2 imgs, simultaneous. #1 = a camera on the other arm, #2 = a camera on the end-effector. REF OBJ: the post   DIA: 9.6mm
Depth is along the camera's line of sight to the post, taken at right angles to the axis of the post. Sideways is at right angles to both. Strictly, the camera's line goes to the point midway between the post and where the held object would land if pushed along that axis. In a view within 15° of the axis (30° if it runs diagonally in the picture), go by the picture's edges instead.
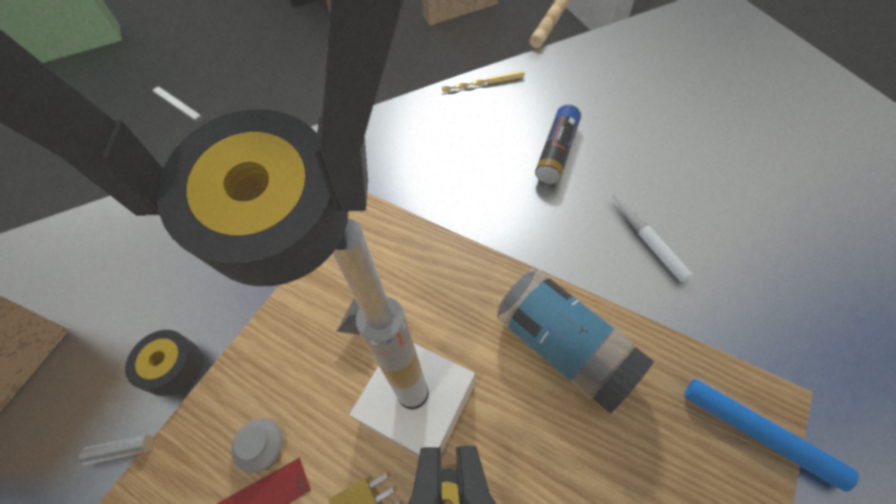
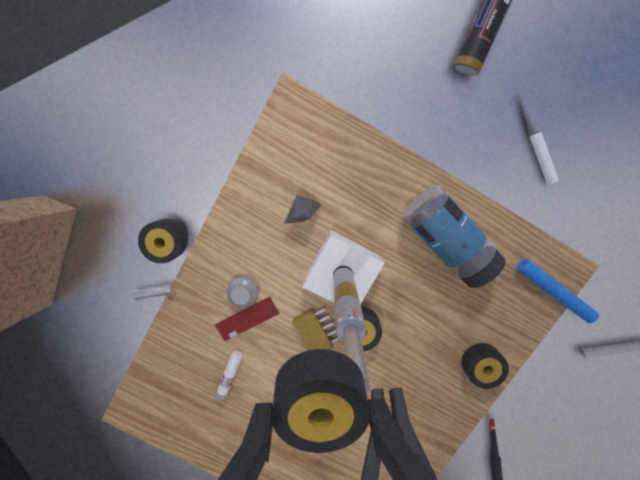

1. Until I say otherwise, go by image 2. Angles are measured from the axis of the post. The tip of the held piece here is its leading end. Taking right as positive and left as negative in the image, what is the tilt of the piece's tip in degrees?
-2.2°

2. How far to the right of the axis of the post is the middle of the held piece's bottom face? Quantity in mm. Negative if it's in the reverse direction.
-16.9

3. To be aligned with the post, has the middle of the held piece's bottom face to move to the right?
yes

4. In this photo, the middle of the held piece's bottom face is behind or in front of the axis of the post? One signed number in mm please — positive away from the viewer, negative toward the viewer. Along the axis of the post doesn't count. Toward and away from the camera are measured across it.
-4.8

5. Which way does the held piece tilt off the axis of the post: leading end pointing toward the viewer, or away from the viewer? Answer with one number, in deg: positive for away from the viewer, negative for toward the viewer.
-10.9

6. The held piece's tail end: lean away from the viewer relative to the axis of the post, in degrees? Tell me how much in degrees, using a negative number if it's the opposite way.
10.9

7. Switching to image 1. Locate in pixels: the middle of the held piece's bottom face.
(274, 216)

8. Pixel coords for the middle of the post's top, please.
(343, 234)

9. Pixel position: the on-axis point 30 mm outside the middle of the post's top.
(307, 151)

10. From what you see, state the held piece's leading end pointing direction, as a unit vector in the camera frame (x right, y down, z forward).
[-0.01, 0.35, 0.94]

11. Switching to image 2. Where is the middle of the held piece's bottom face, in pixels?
(319, 383)

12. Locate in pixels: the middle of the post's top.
(358, 387)

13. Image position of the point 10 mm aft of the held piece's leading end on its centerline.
(320, 401)

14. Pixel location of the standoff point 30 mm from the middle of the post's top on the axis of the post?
(365, 436)

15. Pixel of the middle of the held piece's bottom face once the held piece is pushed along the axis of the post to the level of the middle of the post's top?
(319, 378)

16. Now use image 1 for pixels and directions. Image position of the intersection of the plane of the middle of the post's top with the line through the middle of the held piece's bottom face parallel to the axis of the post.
(279, 224)
